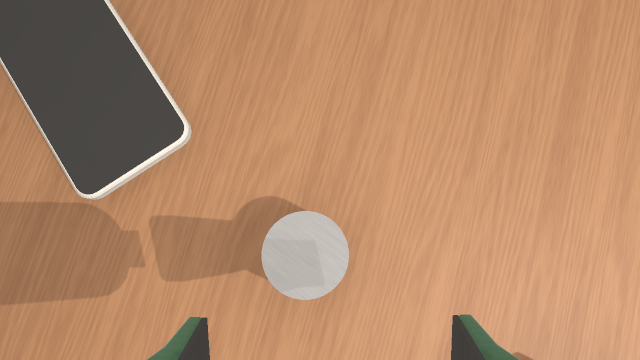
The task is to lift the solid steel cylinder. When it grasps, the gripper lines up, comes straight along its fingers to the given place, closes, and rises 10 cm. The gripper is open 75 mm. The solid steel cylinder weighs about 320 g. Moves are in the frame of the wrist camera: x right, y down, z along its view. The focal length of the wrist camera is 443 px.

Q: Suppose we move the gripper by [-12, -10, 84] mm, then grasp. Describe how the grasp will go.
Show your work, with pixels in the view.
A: Open fingertips: [228, 261] and [377, 260]
Their height above the table: 18 mm
Way in: clear.
The fingers overlap it by 17 mm from their tips.
Width at the pads: 41 mm
Once gripped, the pads press on it head-on.
Weight: about 320 g
Center of mass: [306, 254]
The pads can hold that.
Answer: It's held firmly, and lifts cleanly.

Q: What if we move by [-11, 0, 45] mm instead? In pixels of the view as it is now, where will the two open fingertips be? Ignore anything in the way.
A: [209, 303] and [391, 301]

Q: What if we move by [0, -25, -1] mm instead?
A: [208, 264] and [452, 262]

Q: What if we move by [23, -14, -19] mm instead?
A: [276, 317] and [557, 315]

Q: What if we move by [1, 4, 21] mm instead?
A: [226, 332] and [436, 330]

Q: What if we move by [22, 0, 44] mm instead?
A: [290, 303] and [474, 302]
